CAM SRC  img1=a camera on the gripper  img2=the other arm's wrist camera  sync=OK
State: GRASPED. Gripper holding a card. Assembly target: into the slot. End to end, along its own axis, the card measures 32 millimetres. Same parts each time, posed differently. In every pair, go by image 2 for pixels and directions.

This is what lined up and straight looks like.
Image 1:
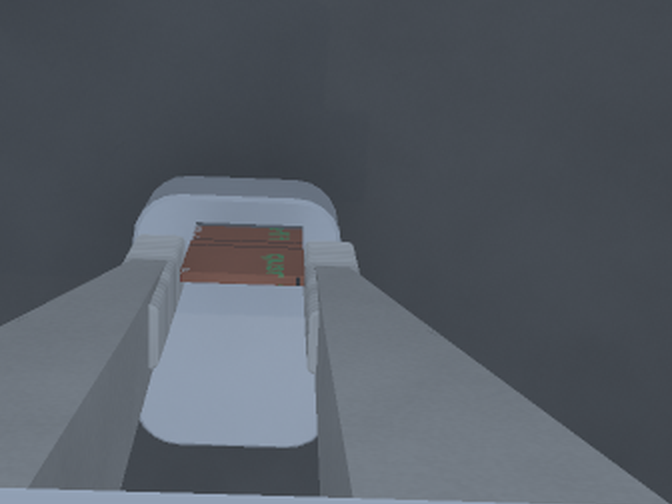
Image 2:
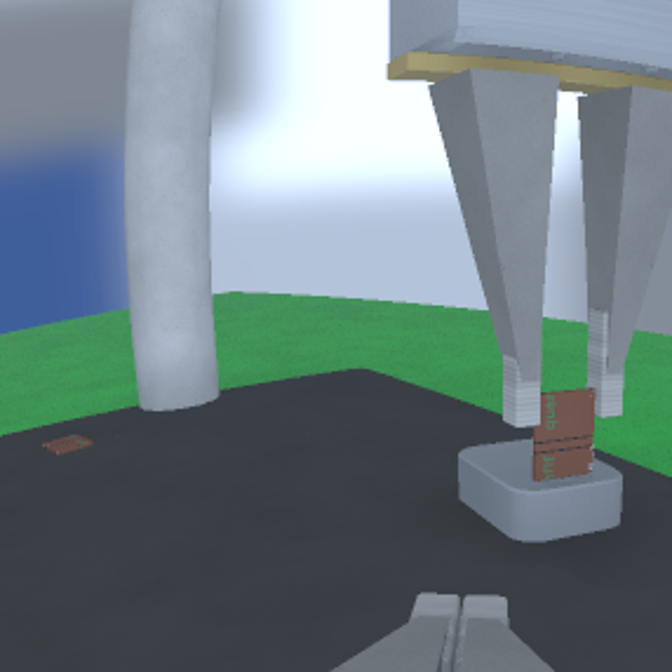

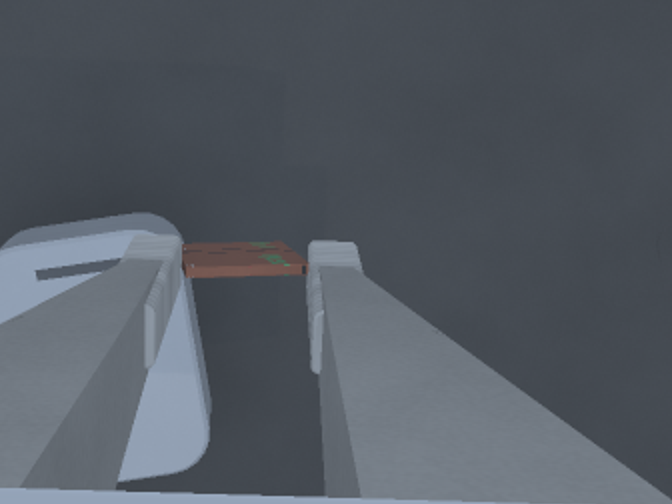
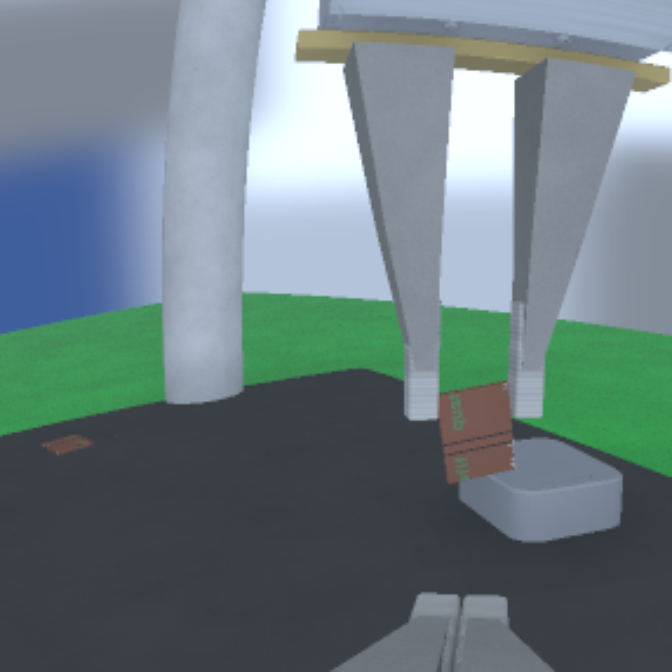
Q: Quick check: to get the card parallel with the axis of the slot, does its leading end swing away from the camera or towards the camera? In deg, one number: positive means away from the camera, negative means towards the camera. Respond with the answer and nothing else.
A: -8
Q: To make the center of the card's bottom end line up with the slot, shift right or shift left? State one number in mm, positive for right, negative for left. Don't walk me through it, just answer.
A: +29
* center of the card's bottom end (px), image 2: (481, 475)
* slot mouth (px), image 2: (562, 480)

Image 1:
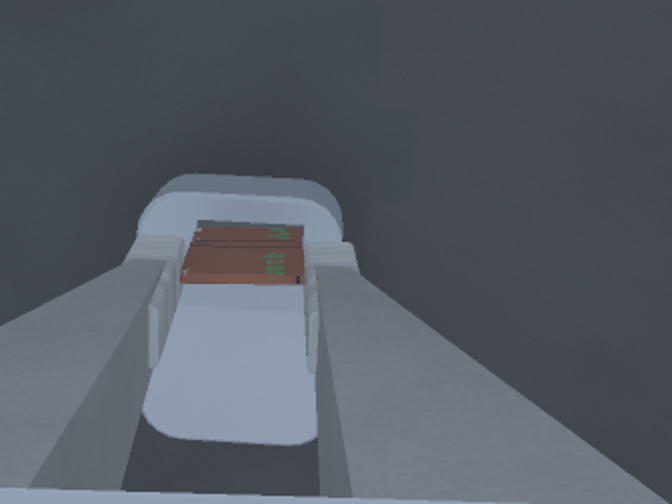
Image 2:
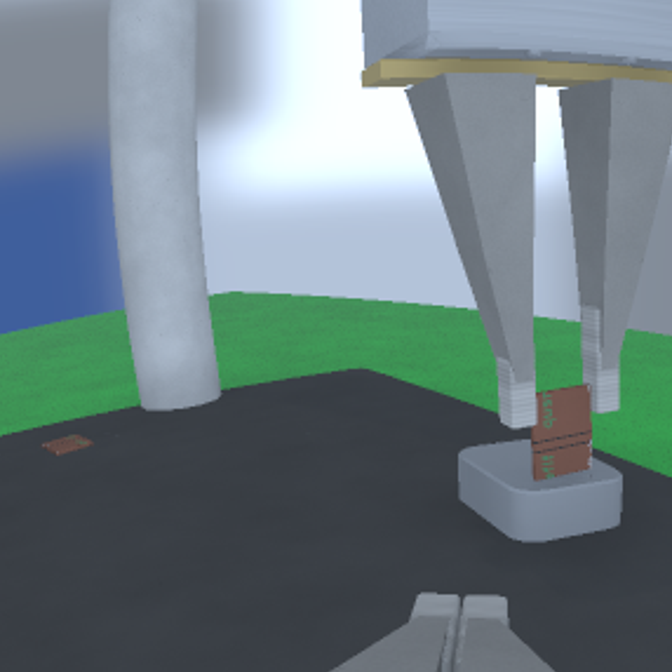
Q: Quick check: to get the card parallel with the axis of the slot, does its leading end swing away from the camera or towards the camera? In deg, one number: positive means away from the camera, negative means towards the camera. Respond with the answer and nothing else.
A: -2
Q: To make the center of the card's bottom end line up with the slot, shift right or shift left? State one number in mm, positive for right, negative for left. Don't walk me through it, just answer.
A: 0
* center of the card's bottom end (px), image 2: (563, 474)
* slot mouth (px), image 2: (562, 480)

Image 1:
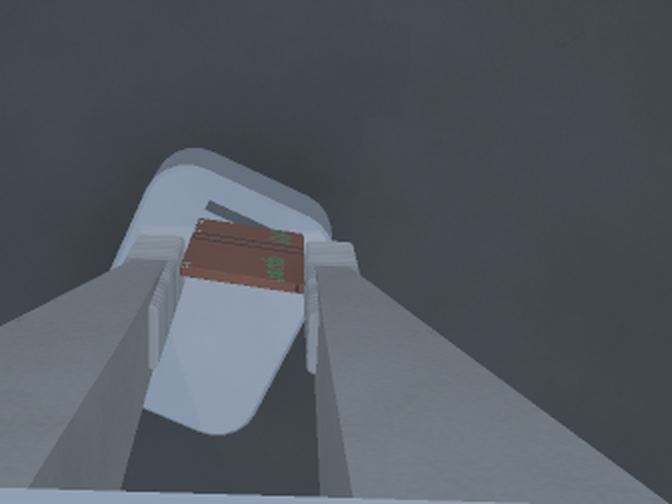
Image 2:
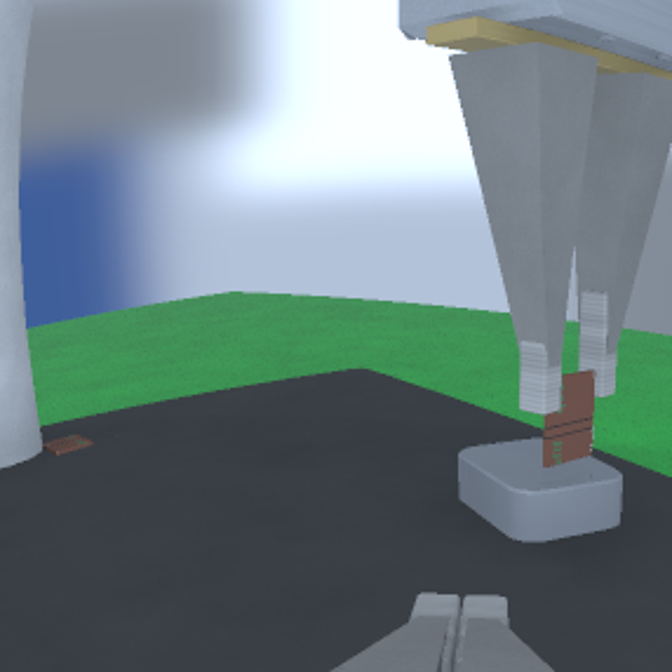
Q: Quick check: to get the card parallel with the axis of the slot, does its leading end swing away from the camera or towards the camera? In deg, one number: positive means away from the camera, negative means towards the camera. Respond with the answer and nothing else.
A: 0
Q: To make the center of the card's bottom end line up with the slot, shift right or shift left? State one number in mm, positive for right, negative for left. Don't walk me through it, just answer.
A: -2
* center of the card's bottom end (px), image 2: (568, 460)
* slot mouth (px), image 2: (562, 480)
